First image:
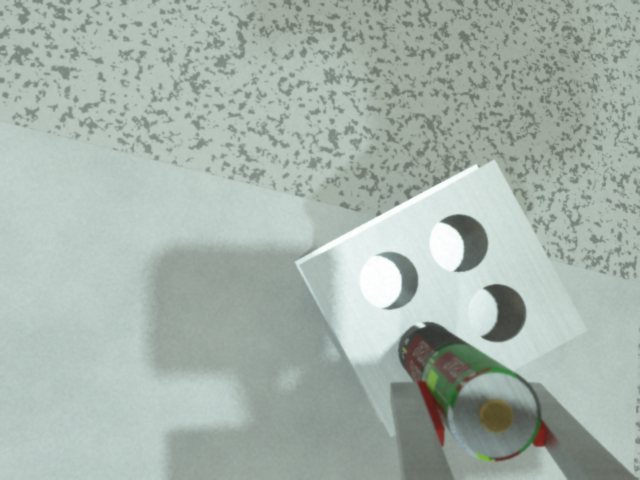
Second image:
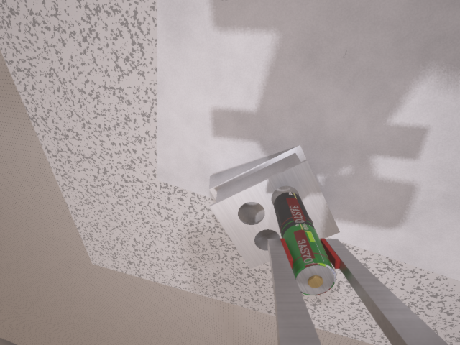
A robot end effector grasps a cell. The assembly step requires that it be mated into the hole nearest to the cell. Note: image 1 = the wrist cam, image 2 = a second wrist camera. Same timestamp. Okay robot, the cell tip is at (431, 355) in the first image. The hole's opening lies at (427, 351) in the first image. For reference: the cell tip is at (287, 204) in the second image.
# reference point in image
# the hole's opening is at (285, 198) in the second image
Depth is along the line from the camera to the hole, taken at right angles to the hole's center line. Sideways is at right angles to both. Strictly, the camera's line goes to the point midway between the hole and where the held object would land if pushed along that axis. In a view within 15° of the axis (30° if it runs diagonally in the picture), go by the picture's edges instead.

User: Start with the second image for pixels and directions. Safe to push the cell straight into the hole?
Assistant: Yes. It's lined up and straight, so push it straight in.
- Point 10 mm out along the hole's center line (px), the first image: (433, 356)
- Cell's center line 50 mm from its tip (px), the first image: (474, 395)
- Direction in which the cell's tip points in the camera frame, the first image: [0.00, 0.02, 1.00]
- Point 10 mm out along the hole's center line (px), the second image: (287, 205)
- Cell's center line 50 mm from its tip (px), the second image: (306, 256)
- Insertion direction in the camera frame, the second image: [0.00, -0.40, 0.92]
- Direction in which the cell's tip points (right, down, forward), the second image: [0.00, -0.39, 0.92]
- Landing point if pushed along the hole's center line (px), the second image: (285, 198)
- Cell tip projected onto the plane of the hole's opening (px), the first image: (426, 351)

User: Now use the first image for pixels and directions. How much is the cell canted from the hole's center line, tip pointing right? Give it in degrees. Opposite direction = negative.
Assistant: 0
